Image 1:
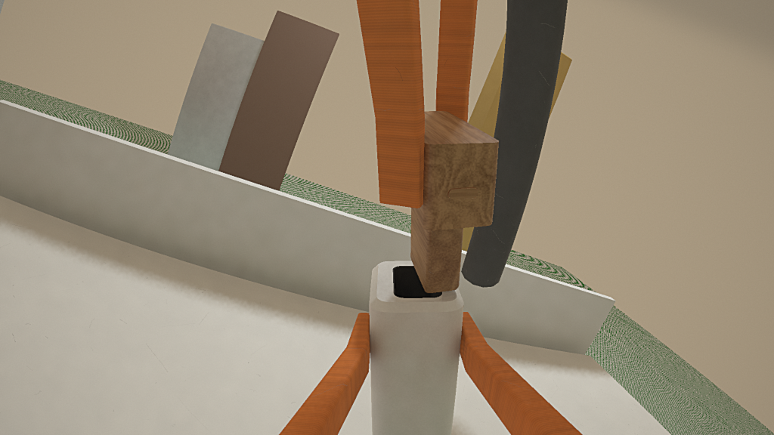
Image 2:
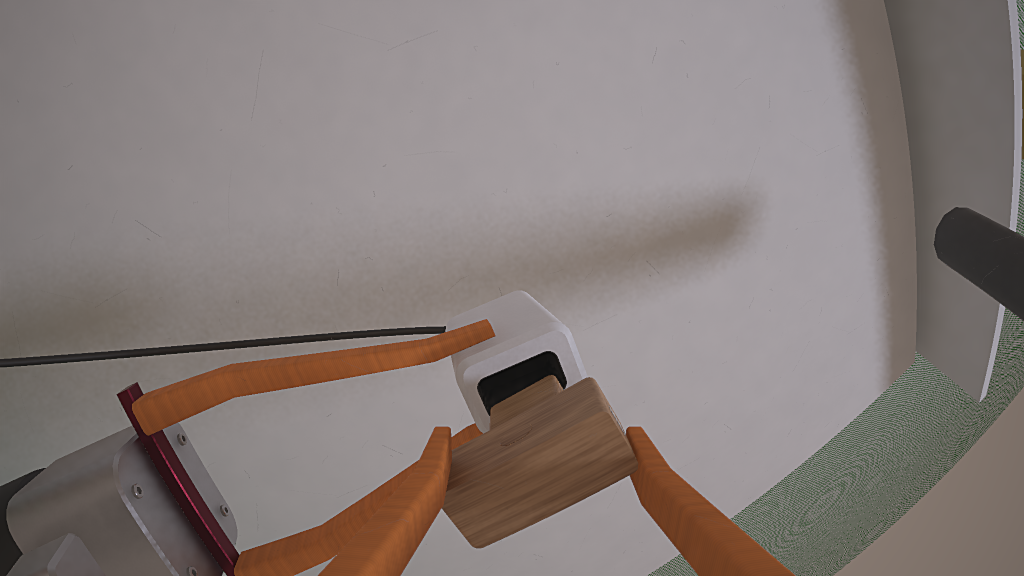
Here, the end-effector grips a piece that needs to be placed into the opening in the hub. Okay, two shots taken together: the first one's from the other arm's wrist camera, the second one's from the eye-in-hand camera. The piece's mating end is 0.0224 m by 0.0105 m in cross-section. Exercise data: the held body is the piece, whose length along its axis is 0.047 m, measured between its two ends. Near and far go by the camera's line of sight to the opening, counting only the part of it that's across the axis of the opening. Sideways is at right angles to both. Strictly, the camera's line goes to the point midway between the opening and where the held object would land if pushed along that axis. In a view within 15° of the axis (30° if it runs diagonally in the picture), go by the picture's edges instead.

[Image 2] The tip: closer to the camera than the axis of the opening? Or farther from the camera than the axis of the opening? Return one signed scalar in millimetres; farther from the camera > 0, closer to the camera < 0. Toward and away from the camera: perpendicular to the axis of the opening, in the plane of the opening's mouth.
5.4

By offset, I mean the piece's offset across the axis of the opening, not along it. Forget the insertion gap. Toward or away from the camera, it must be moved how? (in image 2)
Toward the camera

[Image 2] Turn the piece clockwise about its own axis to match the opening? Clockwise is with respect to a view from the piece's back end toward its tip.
yes

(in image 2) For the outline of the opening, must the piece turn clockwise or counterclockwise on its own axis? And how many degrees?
9° clockwise

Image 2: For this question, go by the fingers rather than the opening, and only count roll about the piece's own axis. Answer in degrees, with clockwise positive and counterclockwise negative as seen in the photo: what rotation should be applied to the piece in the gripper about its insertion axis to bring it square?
+31°

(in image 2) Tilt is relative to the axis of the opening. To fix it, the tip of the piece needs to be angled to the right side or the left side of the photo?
It needs to be angled to the left side.

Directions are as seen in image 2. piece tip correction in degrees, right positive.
-9

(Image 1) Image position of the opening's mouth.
(415, 280)

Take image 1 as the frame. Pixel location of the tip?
(433, 273)

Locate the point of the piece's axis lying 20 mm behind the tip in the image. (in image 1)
(435, 215)

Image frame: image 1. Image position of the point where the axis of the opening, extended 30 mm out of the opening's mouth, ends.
(417, 187)

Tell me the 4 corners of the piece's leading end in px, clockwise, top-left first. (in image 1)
(410, 258), (439, 256), (458, 289), (426, 293)

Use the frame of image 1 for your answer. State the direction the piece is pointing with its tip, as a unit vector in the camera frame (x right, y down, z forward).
[0.01, 0.92, 0.40]

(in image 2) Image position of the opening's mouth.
(522, 385)

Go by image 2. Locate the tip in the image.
(529, 403)

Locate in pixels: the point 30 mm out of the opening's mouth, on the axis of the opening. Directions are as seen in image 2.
(543, 422)

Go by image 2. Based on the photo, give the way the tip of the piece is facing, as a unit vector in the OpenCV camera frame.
[-0.01, -0.20, 0.98]

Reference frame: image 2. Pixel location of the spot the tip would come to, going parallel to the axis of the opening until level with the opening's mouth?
(527, 401)

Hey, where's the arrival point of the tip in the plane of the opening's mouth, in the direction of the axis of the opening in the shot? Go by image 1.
(433, 280)
